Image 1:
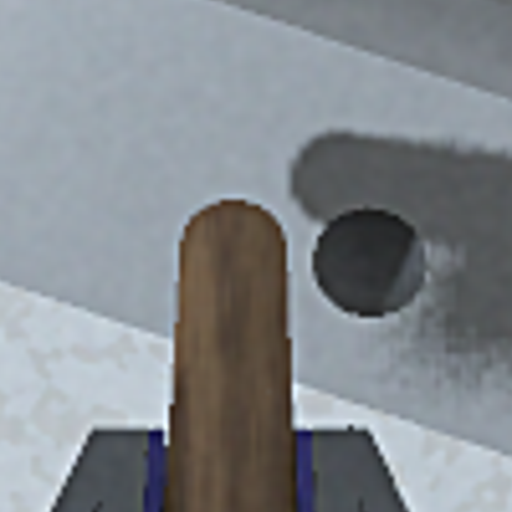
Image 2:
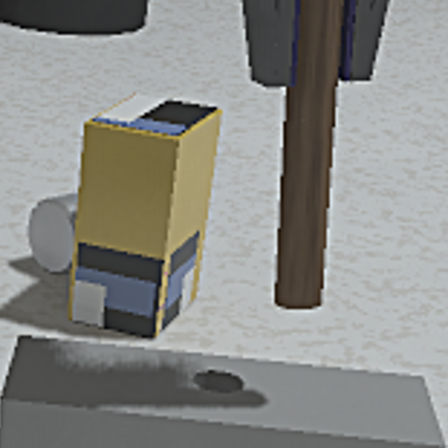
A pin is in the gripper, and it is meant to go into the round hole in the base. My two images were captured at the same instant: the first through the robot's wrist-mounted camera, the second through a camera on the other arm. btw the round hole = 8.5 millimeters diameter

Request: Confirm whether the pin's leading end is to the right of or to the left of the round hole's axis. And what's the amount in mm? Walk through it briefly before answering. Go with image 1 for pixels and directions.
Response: Tip at (233, 249), round hole at (369, 263)
Gap along the axis ≈ 16.0 mm
Pushed straight in, it lands at (252, 184)
Its miss has a component of 130.5 px to the left
Scale that way ≈ 13.48 px/mm
Offset = 130.5 / 13.48 = 9.7 mm
So: left, 9.7 mm
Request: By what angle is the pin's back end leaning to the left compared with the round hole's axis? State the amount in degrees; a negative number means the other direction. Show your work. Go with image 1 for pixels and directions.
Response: Tip at (233, 249)
30 mm back along its center line: (231, 449)
If it were straight, that would be at (187, 406)
The difference has a component of 50.5 px to the right
At about 17.4 px/mm, that's 50.5 / 17.4 = 2.9 mm
Its back end leans asin(2.9 / 30) = 6° that way, so its tip points to the left
So: -6
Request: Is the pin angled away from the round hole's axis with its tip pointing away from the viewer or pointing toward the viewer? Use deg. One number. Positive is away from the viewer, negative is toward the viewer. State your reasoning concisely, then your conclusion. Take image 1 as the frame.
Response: If it were straight, the pin would be seen about 18° from end-on
It's seen about 22° from end-on
Its back end leans 22 - 18 = 4° away from the viewer, so its tip points toward the viewer
So: -4
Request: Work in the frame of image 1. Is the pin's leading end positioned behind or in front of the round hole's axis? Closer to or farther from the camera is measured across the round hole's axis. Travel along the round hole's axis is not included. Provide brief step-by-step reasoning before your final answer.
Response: Image 1: tip at (233, 249), round hole at (369, 263)
Image 2: tip at (298, 302), round hole at (218, 381)
Let g be the gap along the axis, d the offset away from image 1's camera, and s the offset to the right in image 1
s ≈ -9.7 mm
In image 1 it looks 0.3 mm out along the axis: 0.31 g + 0.95 d + 0.08 s = 0.3
In image 2 it looks 13.7 mm out along the axis: 0.91 g + 0.4 d - 0.08 s = 13.7
Solving: g = 16.0 mm, d = -4.1 mm
So: in front
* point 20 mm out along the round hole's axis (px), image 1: (358, 354)
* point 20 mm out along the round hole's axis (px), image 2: (236, 265)
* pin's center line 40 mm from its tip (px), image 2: (315, 31)
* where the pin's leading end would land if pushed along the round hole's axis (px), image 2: (281, 395)
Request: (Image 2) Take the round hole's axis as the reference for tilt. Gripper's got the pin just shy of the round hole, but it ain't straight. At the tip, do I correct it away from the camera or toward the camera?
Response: Away
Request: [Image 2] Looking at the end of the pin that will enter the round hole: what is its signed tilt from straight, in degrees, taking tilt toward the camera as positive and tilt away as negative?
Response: 3°
